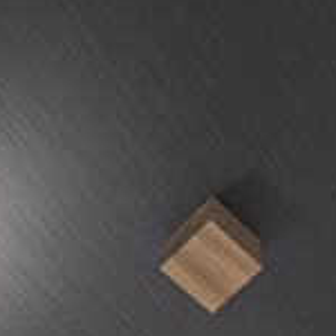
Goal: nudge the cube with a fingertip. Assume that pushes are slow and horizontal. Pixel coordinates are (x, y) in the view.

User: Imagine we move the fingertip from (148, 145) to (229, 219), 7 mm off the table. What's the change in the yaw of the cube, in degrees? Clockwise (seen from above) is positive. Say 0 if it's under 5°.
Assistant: 46
